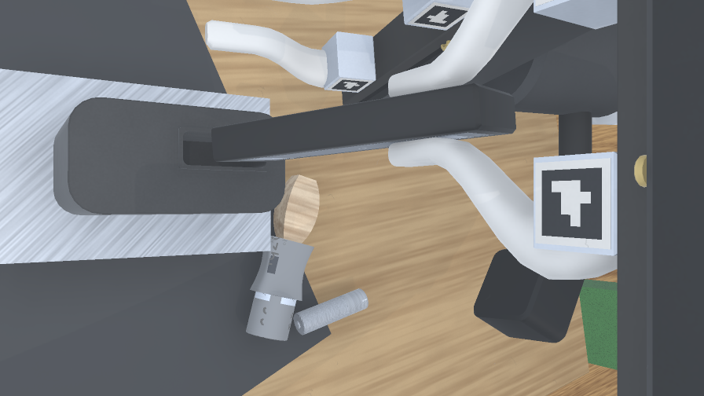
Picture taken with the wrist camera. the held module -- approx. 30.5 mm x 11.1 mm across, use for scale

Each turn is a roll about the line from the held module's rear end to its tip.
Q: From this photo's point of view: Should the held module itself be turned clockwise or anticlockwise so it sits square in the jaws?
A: clockwise
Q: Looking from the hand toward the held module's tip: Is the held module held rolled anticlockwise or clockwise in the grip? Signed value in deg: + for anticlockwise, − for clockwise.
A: 3.8
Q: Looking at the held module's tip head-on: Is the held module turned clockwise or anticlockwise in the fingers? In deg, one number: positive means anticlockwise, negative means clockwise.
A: -3.8
